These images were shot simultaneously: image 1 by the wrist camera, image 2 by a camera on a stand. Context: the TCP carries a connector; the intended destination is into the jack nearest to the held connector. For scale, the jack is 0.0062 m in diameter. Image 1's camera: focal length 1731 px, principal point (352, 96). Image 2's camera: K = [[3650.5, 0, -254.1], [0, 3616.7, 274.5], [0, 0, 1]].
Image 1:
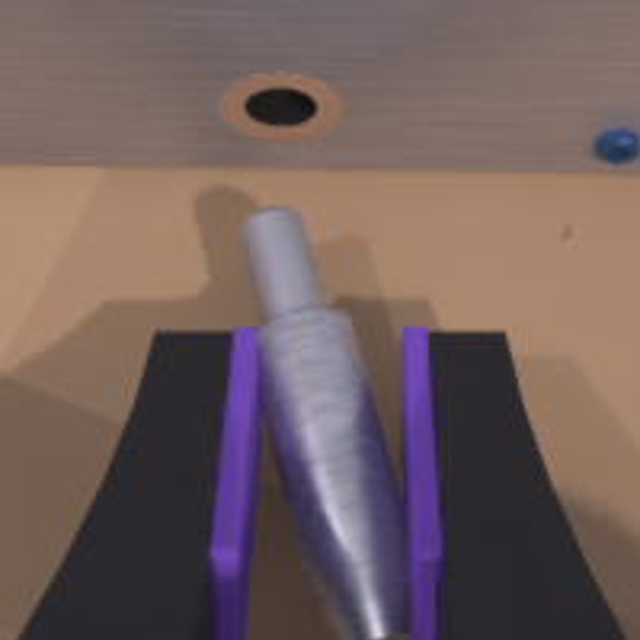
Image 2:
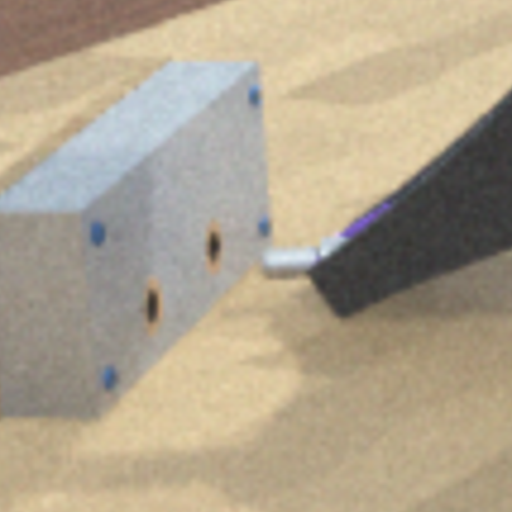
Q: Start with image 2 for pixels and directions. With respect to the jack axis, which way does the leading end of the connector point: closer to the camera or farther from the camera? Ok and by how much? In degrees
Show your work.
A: If it were straight, the connector would be seen about 73° from end-on
It's seen about 86° from end-on
Its back end leans 86 - 73 = 13° farther from the camera, so its leading end points closer to the camera
Answer: Closer, 13°
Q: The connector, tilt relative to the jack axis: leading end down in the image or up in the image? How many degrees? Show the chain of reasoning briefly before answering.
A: Leading end at (261, 265)
10 mm back along its center line: (316, 262)
If it were straight, that would be at (314, 266)
The difference has a component of 4.5 px up in the image
At about 5.49 px/mm, that's 4.5 / 5.49 = 0.8 mm
Its back end leans asin(0.8 / 10) = 5° that way, so its leading end points down in the image
Answer: Down, 5°
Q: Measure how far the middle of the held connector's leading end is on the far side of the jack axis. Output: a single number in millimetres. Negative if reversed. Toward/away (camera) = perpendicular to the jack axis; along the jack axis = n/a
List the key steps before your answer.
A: Image 2: leading end at (261, 265), jack at (213, 247)
Image 1: leading end at (269, 218), jack at (280, 107)
Let g be the gap along the axis, d the offset away from image 2's camera, and s the offset downward in image 2
s ≈ 3.1 mm
In image 2 it looks 8.6 mm out along the axis: 0.95 g + 0.31 d = 8.6
In image 1 it looks -0.7 mm across the axis (right is positive): 0.96 d - 0.28 s = -0.7
Solving: g = 9.0 mm, d = 0.2 mm
Answer: 0.2
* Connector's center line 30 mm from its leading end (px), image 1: (359, 563)
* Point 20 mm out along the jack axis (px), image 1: (275, 323)
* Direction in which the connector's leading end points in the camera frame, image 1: [-0.25, -0.81, 0.53]
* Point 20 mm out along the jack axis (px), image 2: (320, 249)
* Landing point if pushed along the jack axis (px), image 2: (213, 264)
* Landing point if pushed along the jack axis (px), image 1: (271, 126)
